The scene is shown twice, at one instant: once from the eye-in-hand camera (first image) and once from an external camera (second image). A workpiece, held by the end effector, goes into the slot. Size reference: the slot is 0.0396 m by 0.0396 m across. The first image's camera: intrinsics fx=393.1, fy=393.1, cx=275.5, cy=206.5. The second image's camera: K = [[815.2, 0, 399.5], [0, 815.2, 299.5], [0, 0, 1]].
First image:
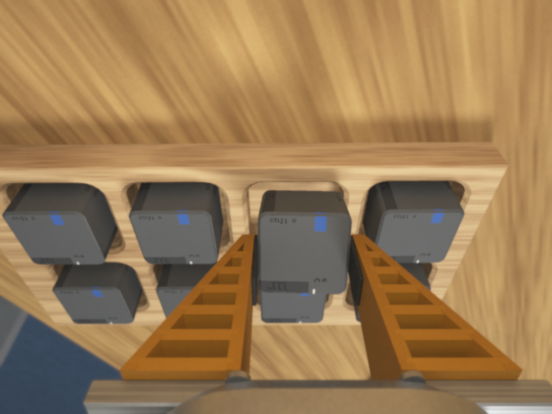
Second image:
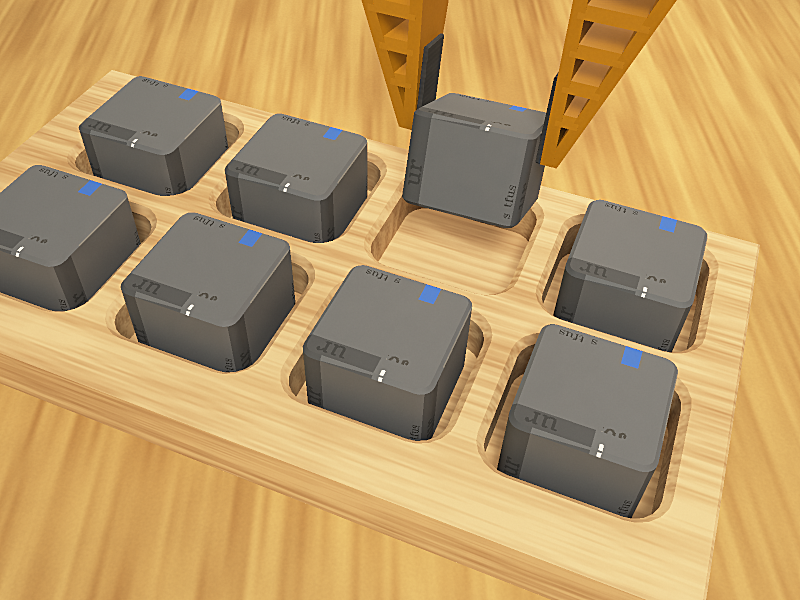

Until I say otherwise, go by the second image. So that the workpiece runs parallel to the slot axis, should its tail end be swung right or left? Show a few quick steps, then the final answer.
Leading end at (471, 200)
20 mm back along its center line: (484, 128)
If it were straight, that would be at (478, 140)
The difference has a component of 4.9 px right
At about 3.87 px/mm, that's 4.9 / 3.87 = 1.3 mm
Its tail end leans asin(1.3 / 20) = 4° that way, so its leading end points left
Answer: Left

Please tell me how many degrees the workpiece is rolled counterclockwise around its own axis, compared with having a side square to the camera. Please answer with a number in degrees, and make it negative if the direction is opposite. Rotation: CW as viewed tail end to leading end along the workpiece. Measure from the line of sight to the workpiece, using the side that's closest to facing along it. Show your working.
Across its leading end, its midline runs from (421, 187) to (523, 213)
Square to the camera, that would run from (418, 191) to (525, 209)
So it's rolled about 13° clockwise
Answer: -13

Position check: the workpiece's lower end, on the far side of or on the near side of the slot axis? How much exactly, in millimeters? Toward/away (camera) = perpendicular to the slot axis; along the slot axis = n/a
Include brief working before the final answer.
The second image: leading end at (471, 200), slot at (456, 228)
The first image: leading end at (301, 227), slot at (294, 220)
Let g be the gap along the axis, d the offset away from the second image's camera, and s the offset to the right in the second image
s ≈ 3.4 mm
In the second image it looks 7.9 mm out along the axis: 0.74 g + 0.67 d - 0.01 s = 7.9
In the first image it looks 2.7 mm out along the axis: 0.71 g - 0.69 d - 0.14 s = 2.7
Solving: g = 7.7 mm, d = 3.3 mm
Answer: Far side, 3.3 mm

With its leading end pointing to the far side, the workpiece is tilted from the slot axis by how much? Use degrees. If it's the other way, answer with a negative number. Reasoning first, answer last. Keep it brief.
If it were straight, the workpiece would be seen about 50° from end-on
It's seen about 72° from end-on
Its tail end leans 72 - 50 = 22° to the far side, so its leading end points to the near side
Answer: -22

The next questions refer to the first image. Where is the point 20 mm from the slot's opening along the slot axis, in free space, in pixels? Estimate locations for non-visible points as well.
(296, 257)

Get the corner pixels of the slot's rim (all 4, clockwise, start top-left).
(245, 185), (346, 184), (336, 251), (250, 251)

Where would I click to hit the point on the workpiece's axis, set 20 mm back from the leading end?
(303, 250)

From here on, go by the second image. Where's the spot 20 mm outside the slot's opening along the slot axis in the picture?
(461, 171)

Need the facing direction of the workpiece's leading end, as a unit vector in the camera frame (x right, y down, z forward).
[-0.13, 0.89, 0.44]

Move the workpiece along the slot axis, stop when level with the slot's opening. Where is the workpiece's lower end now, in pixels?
(469, 221)

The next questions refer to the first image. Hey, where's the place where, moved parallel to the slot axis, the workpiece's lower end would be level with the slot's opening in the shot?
(300, 213)

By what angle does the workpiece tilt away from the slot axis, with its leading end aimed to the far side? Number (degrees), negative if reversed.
22
